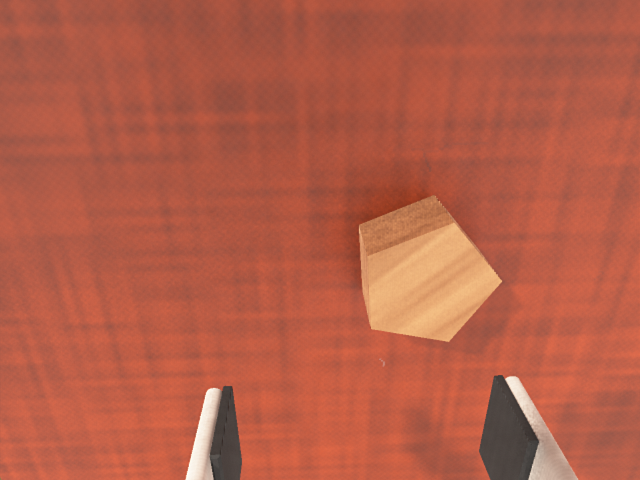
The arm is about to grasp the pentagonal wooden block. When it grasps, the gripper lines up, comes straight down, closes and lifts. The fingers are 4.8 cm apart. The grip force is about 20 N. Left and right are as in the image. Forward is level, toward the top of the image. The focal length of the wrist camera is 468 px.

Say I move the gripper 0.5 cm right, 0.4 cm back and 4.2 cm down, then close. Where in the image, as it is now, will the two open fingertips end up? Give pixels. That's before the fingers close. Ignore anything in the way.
[275, 312] and [447, 306]

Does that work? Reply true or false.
false
